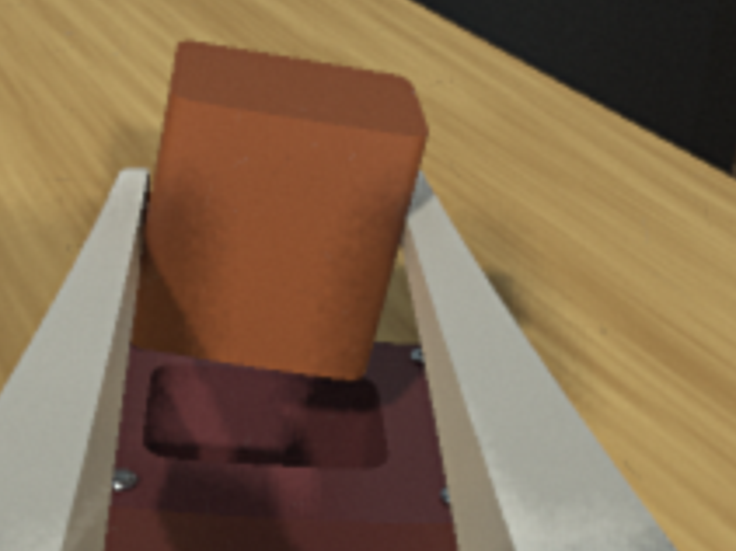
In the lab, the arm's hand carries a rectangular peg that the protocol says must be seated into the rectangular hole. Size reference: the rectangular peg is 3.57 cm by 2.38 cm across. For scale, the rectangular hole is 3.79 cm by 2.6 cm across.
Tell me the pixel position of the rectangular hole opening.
(265, 415)

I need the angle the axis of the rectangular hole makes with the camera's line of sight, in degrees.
53°

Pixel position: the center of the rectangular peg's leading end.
(247, 322)

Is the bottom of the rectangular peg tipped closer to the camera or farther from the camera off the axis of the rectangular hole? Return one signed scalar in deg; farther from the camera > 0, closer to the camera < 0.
-1

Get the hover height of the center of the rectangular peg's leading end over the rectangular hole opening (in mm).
17.6 mm

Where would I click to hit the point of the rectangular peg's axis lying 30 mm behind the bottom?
(284, 149)

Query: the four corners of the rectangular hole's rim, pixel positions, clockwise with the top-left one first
(151, 361), (376, 375), (391, 470), (140, 456)

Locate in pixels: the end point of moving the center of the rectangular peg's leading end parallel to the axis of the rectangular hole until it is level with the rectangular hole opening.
(237, 412)

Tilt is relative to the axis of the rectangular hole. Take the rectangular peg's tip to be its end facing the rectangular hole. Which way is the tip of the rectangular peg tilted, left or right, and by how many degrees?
Left, 6 degrees

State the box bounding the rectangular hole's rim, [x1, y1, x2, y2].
[140, 361, 391, 470]
